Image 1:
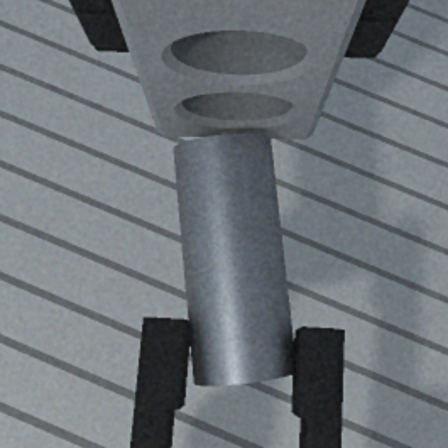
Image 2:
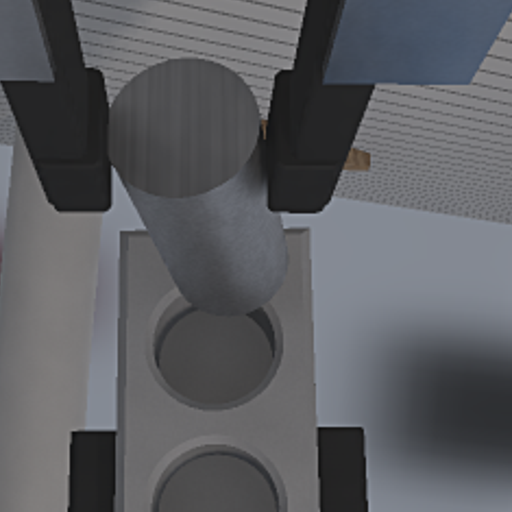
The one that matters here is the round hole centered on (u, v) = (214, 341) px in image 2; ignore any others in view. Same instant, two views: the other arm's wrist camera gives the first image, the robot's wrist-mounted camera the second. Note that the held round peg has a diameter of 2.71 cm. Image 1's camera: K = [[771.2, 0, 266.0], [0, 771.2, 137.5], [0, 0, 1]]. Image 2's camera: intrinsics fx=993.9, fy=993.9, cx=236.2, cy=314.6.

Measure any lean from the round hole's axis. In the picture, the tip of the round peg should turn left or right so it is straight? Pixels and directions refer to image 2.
left
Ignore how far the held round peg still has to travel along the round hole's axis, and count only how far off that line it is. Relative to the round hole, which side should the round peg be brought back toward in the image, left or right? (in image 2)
Left
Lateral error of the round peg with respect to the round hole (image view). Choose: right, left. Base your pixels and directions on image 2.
Right
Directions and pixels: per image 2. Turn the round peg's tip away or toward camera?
away
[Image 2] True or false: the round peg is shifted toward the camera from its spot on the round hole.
False
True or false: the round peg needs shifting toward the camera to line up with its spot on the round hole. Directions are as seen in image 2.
True
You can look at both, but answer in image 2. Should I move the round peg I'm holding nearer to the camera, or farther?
I should move it nearer.
